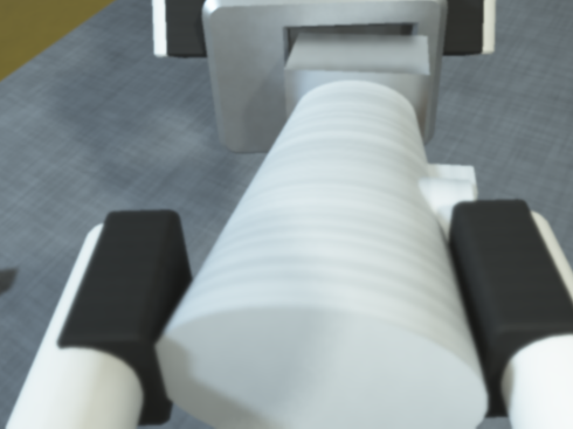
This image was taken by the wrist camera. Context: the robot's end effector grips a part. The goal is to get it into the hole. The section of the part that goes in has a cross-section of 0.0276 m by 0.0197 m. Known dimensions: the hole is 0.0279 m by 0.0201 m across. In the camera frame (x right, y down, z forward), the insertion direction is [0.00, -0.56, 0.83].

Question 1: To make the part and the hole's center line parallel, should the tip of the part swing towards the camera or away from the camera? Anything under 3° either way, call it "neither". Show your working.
Tip at (361, 73)
50 mm back along its center line: (340, 210)
If it were straight, that would be at (388, 221)
The difference has a component of 15.8 px towards the camera
At about 4.78 px/mm, that's 15.8 / 4.78 = 3.3 mm
Its tail end leans asin(3.3 / 50) = 4° that way, so its tip points away from the camera
Answer: Towards
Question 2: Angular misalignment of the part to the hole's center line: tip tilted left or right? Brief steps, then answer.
Tip at (361, 73)
50 mm back along its center line: (340, 210)
If it were straight, that would be at (388, 221)
The difference has a component of 45.5 px left
At about 6.37 px/mm, that's 45.5 / 6.37 = 7.1 mm
Its tail end leans asin(7.1 / 50) = 8° that way, so its tip points right
Answer: Right
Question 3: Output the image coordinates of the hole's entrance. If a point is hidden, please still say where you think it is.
(349, 69)
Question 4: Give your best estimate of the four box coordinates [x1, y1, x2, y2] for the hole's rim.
[287, 26, 413, 108]
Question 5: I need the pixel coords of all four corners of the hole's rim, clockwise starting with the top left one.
(287, 30), (413, 26), (407, 104), (291, 108)
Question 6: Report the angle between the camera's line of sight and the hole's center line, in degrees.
28
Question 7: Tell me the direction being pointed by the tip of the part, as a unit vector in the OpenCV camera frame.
[0.15, -0.53, 0.84]
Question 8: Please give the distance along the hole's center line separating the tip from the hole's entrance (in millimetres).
2.5
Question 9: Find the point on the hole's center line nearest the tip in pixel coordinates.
(350, 74)
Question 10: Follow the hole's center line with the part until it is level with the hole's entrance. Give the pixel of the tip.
(360, 68)
